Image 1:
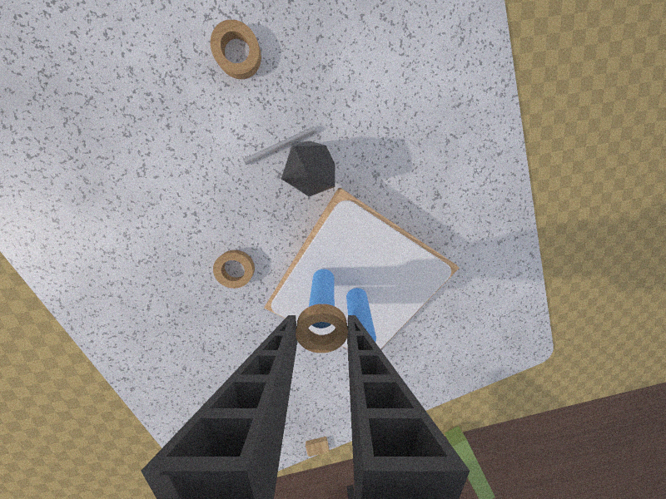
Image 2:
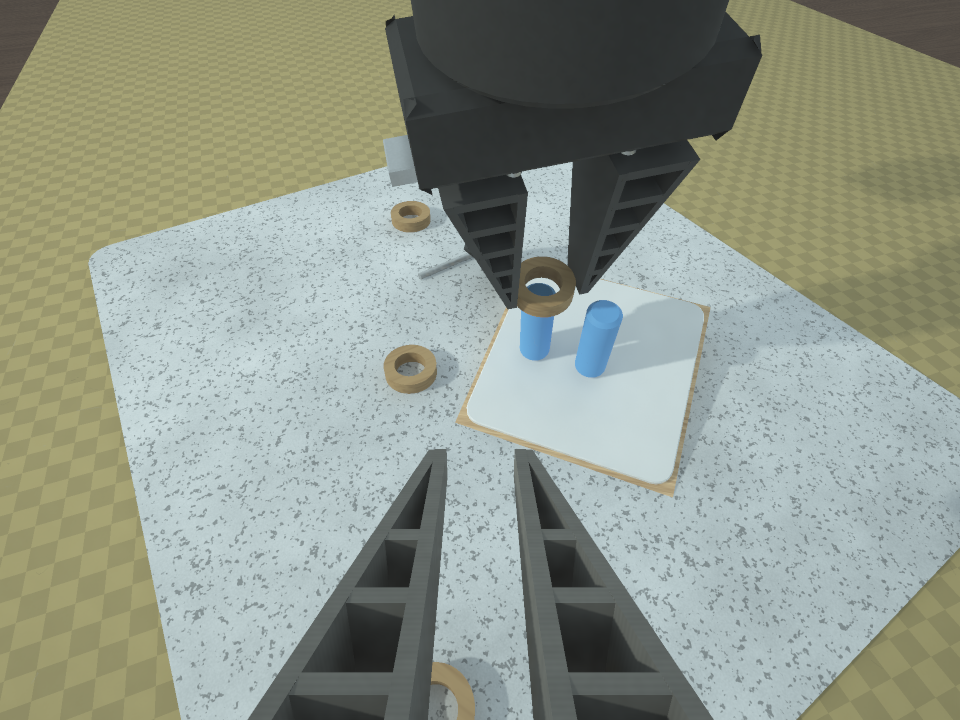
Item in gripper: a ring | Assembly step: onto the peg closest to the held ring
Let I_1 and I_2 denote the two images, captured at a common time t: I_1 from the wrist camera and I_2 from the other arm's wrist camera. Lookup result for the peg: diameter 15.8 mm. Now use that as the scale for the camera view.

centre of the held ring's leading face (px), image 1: (322,323)
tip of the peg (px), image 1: (320,319)
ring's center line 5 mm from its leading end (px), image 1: (322,330)
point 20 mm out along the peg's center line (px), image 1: (318,347)
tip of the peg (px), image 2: (539,293)
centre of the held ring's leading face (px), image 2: (541,292)
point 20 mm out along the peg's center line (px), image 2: (542,263)
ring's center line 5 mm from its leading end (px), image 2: (543,285)
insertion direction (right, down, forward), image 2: [0.05, 0.50, 0.86]
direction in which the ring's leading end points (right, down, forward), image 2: [0.01, 0.49, 0.87]
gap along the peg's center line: 0.21 cm
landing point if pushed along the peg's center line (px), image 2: (541,295)
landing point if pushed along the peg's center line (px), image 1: (322,321)

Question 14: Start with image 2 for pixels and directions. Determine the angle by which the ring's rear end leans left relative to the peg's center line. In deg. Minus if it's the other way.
-2

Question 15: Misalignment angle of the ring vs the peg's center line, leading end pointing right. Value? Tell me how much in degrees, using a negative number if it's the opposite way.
-2

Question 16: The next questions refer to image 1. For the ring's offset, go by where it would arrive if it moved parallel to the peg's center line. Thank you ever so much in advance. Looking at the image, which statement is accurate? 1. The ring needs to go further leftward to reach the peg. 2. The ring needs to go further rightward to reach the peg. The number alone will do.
1

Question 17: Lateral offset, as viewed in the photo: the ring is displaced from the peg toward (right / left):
Right
